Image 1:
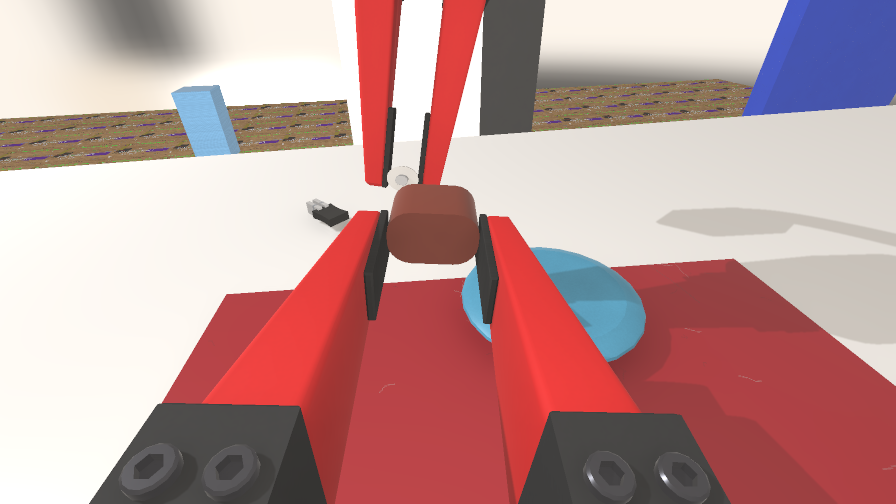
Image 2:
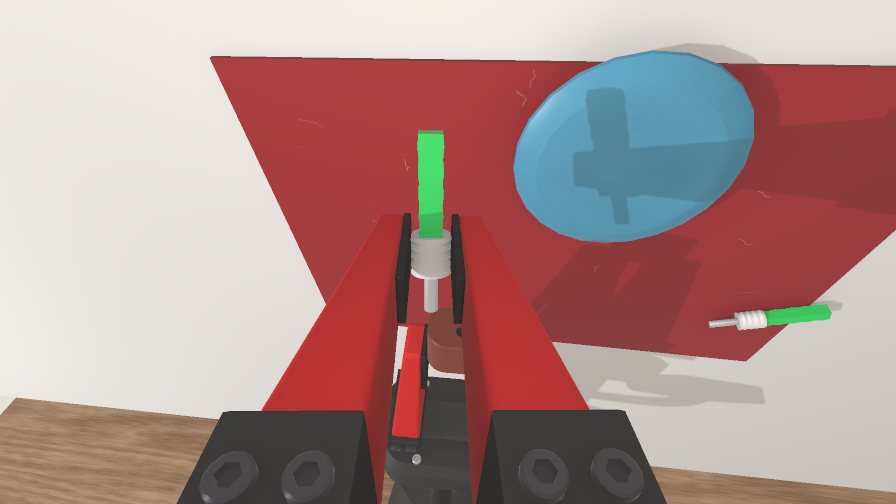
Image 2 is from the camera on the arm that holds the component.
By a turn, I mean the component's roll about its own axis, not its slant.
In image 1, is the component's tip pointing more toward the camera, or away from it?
toward
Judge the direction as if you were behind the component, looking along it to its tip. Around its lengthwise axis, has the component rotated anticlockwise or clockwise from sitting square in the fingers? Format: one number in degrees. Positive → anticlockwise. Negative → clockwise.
1
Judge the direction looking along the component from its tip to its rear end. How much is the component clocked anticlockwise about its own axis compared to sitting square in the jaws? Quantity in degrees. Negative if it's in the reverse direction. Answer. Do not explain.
-1
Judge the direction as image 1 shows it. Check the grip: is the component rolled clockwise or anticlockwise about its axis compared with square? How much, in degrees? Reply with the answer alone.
1° clockwise
